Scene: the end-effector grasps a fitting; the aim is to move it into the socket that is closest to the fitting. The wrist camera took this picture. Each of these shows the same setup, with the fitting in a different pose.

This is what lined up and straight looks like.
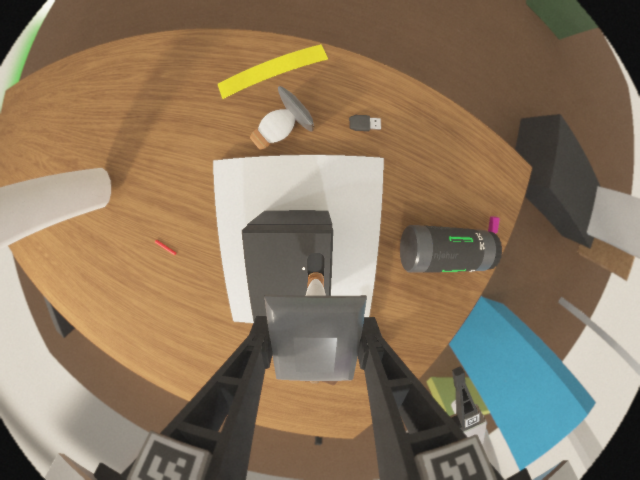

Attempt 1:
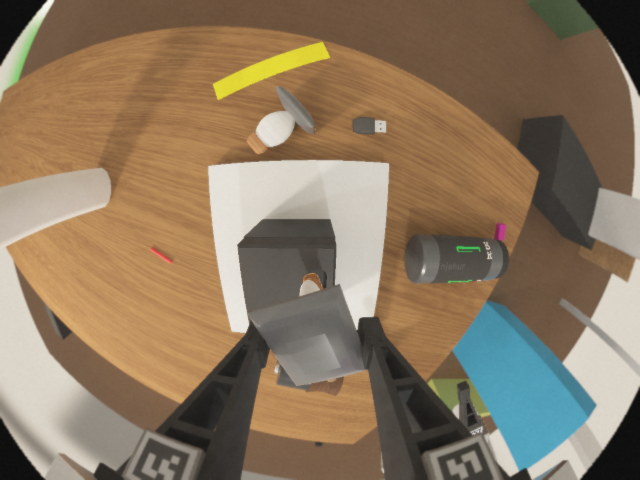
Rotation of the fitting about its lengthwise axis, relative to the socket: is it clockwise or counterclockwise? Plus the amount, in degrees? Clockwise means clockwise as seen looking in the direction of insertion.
Counterclockwise, 21°
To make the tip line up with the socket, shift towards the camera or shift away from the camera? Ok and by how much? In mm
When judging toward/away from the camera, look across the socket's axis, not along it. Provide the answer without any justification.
Away, 5.9 mm
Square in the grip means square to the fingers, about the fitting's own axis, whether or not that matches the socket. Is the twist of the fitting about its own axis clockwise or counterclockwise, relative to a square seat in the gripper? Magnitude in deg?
Counterclockwise, 21°

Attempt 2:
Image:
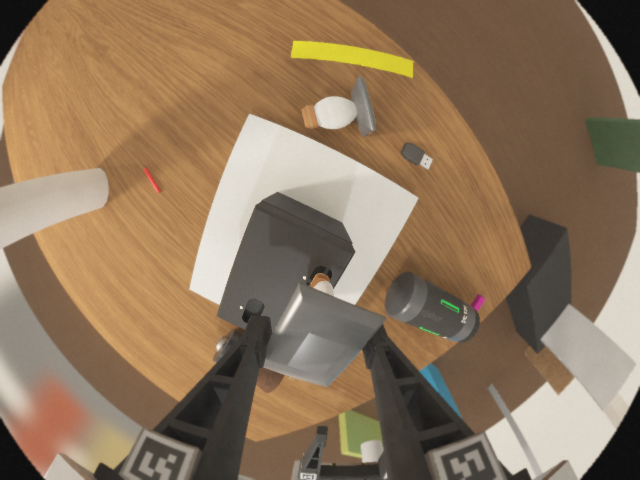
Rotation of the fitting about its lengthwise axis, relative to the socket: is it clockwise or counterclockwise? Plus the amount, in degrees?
0°
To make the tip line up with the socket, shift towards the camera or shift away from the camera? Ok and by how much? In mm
Towards, 0.9 mm
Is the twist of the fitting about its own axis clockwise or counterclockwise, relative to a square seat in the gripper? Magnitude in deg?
Clockwise, 26°

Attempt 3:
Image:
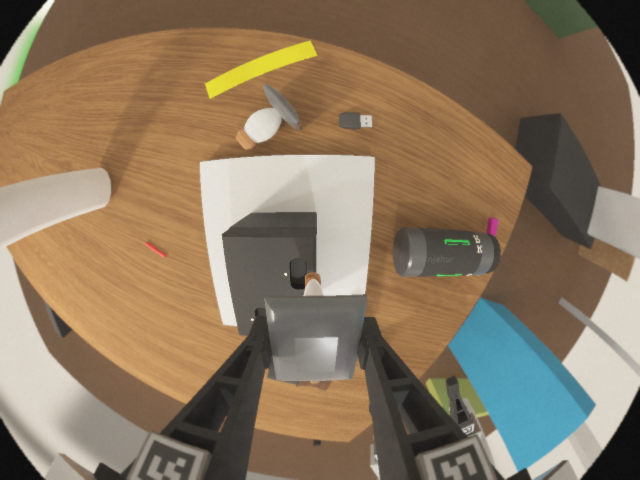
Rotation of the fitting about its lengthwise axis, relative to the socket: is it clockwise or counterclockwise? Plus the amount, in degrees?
0°
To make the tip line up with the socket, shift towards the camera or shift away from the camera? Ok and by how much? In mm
Away, 1.4 mm
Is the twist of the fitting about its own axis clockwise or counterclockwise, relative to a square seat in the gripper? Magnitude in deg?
0°

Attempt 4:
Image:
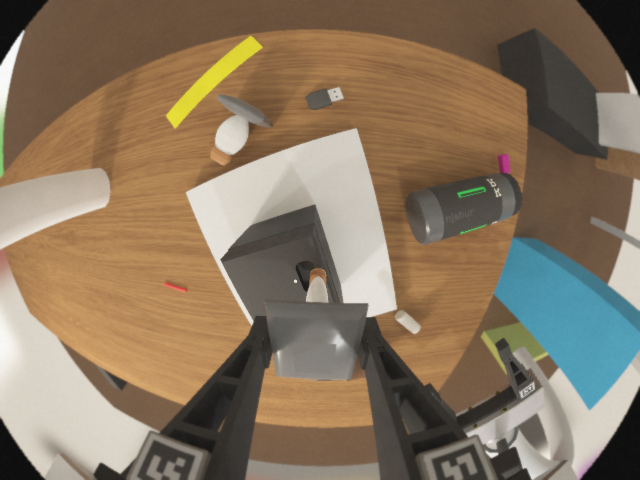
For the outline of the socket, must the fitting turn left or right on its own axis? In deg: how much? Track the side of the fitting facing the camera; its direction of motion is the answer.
Left, 19°
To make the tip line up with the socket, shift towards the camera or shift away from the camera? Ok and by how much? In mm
Away, 1.7 mm
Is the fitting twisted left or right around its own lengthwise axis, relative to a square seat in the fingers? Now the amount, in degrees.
Right, 1°

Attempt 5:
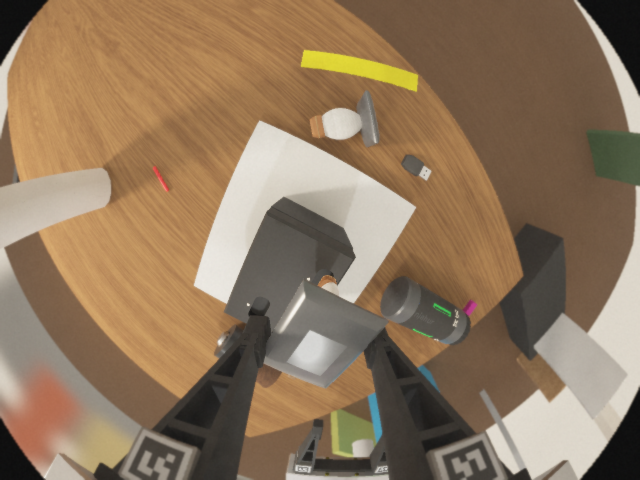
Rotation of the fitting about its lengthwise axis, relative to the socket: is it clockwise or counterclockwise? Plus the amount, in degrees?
0°
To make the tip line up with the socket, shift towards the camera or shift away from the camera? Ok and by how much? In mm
Away, 4.6 mm
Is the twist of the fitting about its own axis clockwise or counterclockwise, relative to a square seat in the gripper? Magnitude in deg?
Clockwise, 28°
